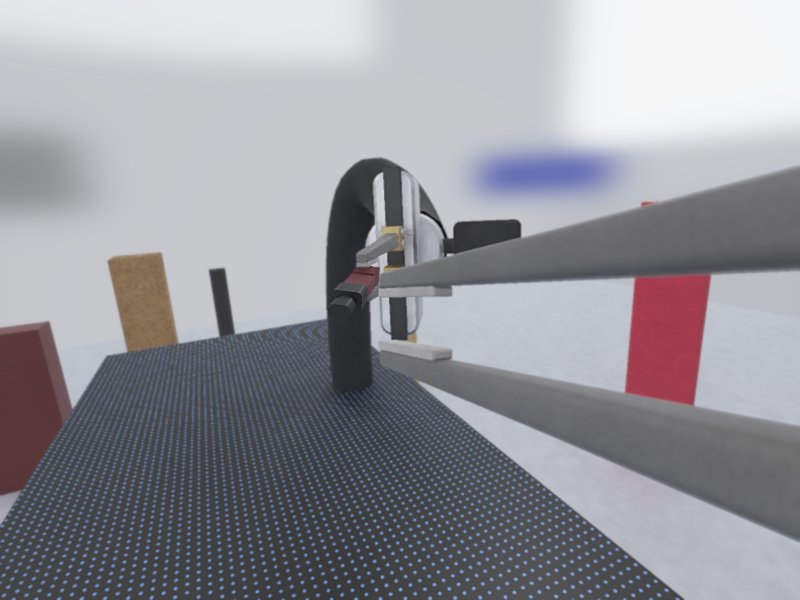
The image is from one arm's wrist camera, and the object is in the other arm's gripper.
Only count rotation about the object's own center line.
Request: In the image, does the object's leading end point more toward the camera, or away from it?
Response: Toward

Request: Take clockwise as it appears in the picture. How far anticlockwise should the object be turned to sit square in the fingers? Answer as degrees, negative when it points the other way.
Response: +9

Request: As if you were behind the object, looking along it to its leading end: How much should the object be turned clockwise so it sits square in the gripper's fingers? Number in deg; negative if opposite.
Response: +9
